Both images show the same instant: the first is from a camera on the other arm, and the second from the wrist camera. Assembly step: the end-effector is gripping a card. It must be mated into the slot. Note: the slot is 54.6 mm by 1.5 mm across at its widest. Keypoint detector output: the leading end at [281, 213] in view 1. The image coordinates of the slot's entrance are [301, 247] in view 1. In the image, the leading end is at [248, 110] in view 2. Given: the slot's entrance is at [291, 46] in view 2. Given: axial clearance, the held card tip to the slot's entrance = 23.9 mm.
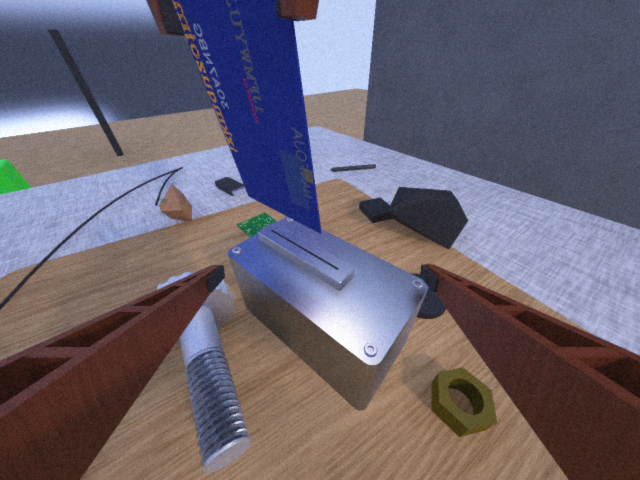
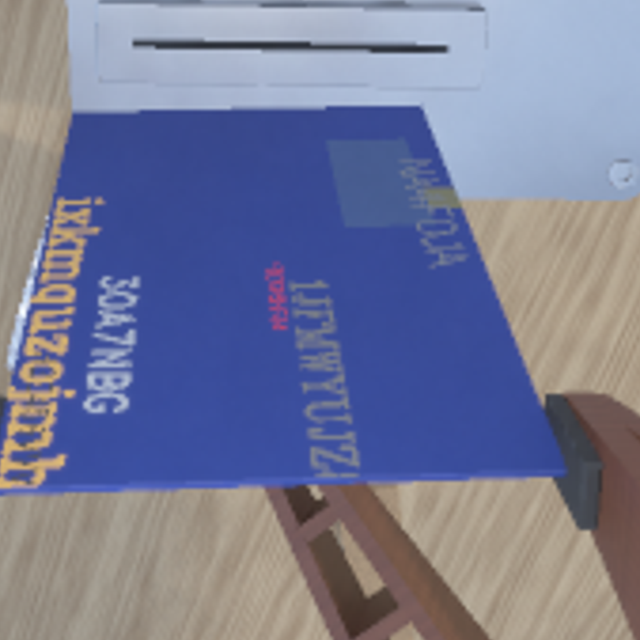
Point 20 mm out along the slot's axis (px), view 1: [299, 219]
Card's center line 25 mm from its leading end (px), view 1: [269, 171]
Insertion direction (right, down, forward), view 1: [0.02, 0.78, 0.63]
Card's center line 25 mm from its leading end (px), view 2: [254, 184]
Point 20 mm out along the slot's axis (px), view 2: [295, 71]
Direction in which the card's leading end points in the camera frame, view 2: [-0.05, -0.52, 0.85]
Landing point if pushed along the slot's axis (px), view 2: [248, 77]
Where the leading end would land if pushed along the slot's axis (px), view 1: [286, 247]
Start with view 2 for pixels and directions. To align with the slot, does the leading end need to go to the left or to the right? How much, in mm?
7 mm right
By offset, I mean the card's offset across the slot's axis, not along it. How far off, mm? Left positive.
7 mm
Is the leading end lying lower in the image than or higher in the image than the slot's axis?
Lower
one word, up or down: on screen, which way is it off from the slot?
down
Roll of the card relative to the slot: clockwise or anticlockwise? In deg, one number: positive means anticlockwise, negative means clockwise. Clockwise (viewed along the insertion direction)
1
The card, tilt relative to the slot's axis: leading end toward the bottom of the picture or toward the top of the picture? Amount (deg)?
10° up
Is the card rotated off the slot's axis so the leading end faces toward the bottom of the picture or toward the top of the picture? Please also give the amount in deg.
10° up
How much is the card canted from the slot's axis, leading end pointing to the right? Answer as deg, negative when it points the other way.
-2
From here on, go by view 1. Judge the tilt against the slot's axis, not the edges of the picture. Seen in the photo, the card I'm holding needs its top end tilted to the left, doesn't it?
No
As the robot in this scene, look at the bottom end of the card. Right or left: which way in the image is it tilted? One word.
right
